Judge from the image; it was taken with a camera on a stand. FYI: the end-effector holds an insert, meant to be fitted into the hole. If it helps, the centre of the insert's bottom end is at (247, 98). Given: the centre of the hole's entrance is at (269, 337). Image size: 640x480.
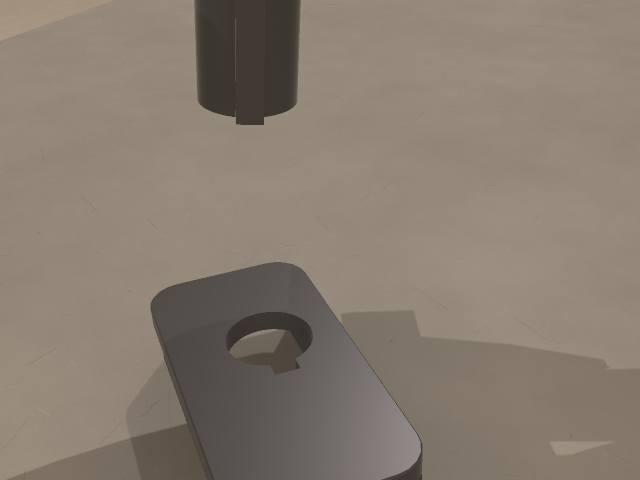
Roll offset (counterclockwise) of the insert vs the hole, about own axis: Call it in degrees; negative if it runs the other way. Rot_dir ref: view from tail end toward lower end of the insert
-15.0

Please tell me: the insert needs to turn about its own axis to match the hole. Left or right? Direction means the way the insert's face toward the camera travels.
right

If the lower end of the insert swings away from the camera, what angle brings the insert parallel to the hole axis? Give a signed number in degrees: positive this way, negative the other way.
-1.3

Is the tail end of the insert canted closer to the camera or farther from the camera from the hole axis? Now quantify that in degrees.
1.3 deg closer

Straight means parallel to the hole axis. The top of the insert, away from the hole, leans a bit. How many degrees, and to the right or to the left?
4.9° to the right

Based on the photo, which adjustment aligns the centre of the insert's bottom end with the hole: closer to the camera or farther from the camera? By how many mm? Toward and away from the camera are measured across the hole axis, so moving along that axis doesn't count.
0.3 mm closer

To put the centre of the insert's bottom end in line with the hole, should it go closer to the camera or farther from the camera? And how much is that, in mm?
0.3 mm closer

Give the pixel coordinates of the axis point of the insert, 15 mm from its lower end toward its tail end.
(247, 32)

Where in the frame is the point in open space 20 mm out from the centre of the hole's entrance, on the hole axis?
(263, 274)

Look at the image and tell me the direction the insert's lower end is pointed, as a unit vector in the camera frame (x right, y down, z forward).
[-0.05, 0.85, 0.52]

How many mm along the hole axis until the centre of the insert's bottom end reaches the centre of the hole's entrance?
67.4 mm

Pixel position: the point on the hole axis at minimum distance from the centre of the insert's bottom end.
(247, 98)

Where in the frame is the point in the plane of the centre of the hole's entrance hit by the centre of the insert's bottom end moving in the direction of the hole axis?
(268, 336)

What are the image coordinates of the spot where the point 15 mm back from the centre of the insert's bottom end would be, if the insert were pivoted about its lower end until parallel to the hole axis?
(241, 32)

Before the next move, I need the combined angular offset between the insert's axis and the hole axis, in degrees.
5.1
